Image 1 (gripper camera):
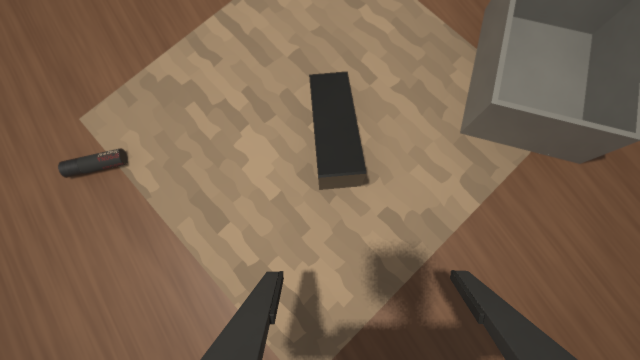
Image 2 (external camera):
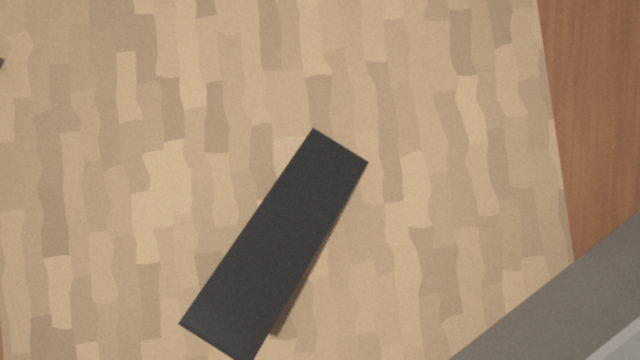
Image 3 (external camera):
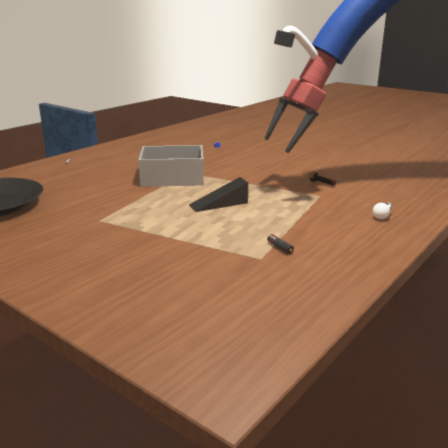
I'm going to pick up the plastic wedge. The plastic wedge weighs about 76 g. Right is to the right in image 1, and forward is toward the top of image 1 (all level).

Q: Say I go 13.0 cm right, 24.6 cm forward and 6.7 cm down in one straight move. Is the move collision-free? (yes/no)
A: no
